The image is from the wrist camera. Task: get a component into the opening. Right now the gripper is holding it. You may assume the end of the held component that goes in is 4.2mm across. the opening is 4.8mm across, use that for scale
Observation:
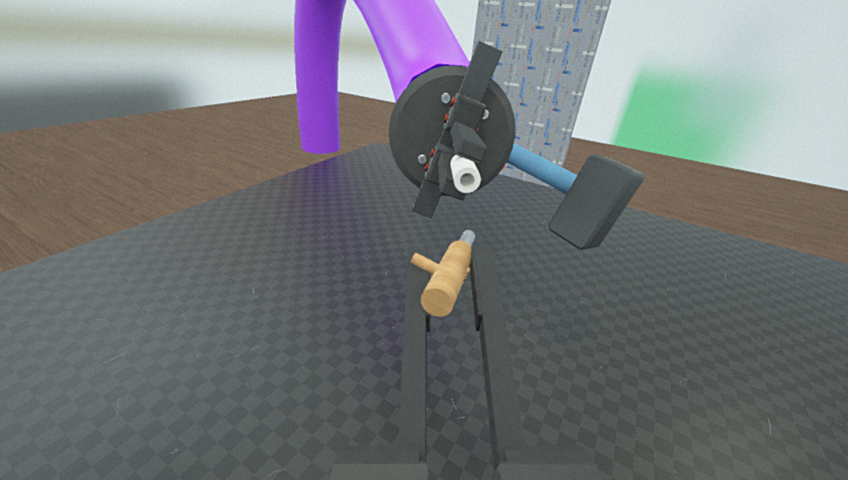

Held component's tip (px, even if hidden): [469, 235]
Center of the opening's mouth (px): [467, 180]
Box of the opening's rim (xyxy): [459, 172, 474, 187]
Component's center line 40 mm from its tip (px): [437, 299]
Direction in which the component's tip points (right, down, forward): [0.30, -0.40, 0.86]
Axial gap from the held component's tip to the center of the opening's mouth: 1 mm
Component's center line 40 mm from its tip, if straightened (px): [485, 304]
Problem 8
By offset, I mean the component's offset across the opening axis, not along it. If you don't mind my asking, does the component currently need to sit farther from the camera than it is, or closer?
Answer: closer
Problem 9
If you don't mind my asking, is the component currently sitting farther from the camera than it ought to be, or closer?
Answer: farther
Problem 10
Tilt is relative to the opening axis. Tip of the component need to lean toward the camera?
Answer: Yes
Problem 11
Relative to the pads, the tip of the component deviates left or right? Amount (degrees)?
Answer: Right, 16 degrees
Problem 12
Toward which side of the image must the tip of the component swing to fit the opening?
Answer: Left
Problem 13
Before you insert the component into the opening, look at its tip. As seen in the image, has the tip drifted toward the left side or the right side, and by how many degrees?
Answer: The right side, 15 degrees
